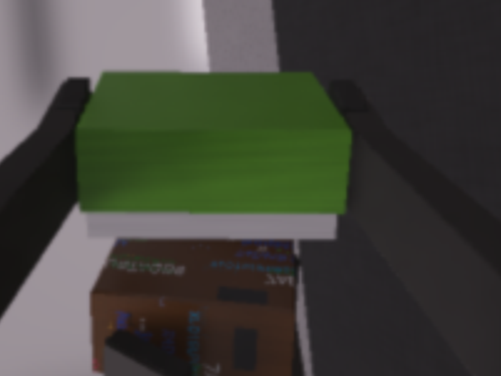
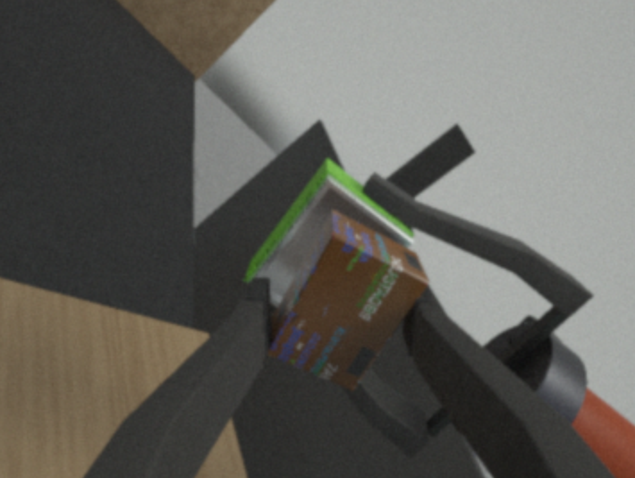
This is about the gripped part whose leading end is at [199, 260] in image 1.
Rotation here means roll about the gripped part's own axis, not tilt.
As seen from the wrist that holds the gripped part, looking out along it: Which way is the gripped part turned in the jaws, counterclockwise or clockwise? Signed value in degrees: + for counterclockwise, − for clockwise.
-27

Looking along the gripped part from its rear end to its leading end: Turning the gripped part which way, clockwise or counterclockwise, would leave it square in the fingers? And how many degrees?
Counterclockwise, 27 degrees

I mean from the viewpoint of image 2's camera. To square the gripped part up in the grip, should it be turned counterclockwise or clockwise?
Counterclockwise

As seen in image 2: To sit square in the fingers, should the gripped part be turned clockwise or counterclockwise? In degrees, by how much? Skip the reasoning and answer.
Counterclockwise, 27 degrees
